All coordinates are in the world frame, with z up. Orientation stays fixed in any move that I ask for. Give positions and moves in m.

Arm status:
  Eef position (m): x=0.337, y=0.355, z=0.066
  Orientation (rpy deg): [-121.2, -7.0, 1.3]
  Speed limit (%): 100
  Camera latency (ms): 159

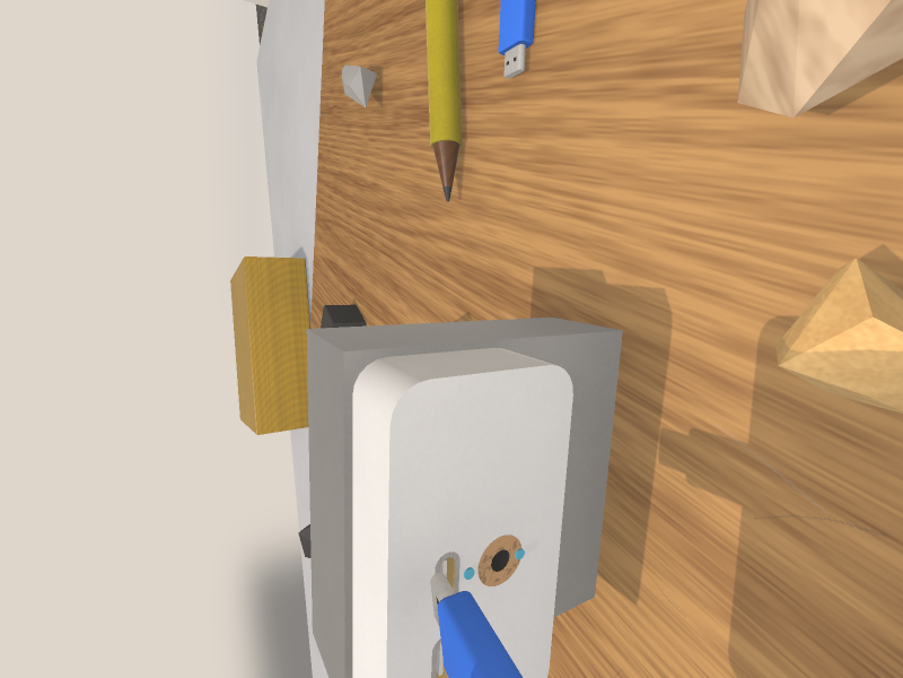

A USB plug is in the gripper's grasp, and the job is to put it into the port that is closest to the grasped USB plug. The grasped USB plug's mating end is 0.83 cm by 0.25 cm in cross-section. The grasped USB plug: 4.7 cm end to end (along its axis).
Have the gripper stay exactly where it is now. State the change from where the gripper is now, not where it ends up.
x=0.000, y=0.000, z=0.000
